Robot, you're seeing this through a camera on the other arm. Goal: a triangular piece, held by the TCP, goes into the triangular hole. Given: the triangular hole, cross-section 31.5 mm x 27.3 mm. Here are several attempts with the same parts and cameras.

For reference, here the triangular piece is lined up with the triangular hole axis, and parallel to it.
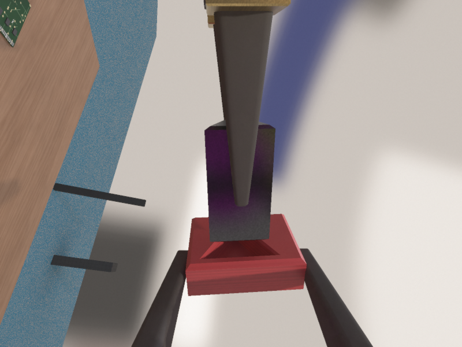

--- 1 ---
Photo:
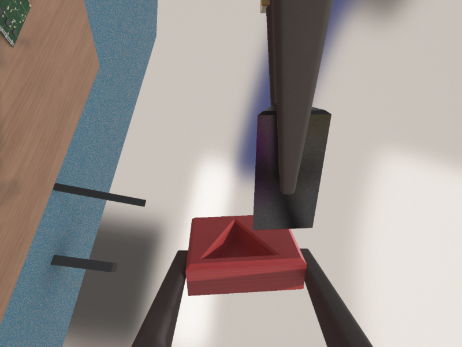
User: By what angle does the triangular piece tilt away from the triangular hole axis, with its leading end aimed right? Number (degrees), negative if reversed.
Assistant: -1
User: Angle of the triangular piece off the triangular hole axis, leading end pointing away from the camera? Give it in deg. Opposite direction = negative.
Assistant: 3
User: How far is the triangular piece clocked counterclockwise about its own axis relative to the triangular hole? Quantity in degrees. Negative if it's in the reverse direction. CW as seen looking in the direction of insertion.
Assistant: -1
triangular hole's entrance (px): [238, 242]

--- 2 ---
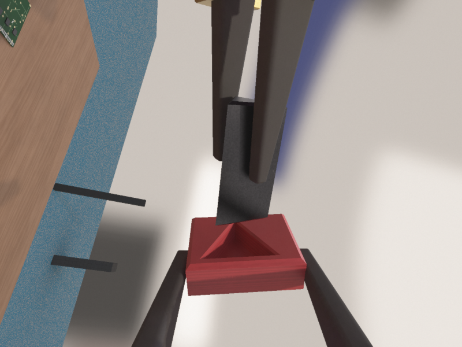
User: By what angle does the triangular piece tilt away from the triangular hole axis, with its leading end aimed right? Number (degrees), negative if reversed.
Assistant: -7
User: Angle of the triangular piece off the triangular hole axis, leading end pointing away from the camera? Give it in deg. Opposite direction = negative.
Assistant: -3
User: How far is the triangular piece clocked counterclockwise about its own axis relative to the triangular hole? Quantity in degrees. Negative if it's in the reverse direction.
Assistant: 22
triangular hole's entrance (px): [238, 242]

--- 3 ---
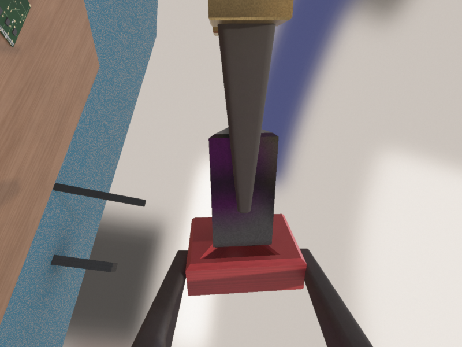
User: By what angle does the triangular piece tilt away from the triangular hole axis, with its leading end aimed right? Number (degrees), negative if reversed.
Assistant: 0
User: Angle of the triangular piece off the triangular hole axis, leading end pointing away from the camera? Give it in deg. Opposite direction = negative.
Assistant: 0
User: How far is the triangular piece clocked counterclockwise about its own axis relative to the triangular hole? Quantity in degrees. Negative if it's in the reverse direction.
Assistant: 0
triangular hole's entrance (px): [238, 242]

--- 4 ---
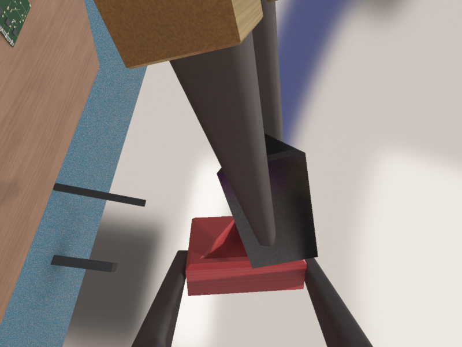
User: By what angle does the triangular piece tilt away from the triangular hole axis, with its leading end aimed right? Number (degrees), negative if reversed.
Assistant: 13
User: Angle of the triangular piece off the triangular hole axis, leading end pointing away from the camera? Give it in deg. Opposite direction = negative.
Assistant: 15
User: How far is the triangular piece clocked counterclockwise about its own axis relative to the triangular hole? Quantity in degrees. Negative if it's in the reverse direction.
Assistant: -4
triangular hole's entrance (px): [238, 242]

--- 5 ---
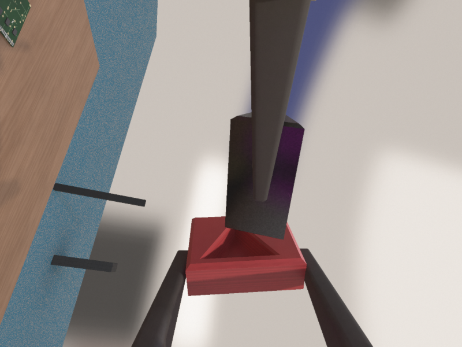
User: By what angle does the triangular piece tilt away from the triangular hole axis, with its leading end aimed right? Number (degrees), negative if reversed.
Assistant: -4
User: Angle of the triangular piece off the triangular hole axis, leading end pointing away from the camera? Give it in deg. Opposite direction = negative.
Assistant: 5
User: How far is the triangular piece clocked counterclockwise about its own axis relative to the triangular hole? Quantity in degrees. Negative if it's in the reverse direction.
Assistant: -18
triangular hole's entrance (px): [238, 242]

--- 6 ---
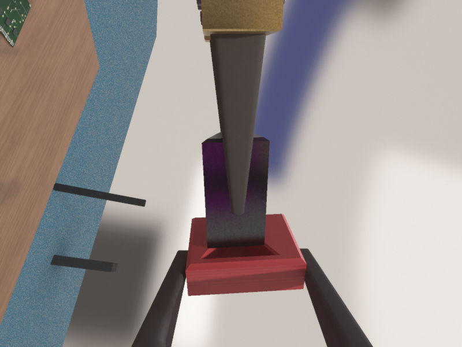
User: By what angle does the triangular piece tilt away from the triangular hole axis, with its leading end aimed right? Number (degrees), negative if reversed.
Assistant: 0
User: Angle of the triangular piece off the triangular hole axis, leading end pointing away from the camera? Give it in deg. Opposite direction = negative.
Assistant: 0
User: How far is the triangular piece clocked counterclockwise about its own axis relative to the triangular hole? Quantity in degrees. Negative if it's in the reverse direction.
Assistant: 1
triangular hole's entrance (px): [238, 242]

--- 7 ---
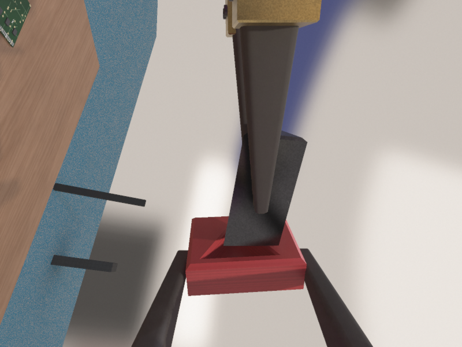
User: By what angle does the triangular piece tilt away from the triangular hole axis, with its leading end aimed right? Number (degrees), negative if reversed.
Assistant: -10
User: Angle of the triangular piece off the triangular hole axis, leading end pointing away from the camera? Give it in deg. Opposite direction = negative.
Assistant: -2
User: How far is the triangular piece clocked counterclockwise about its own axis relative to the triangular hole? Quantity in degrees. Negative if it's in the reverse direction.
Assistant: 8
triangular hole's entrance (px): [238, 242]
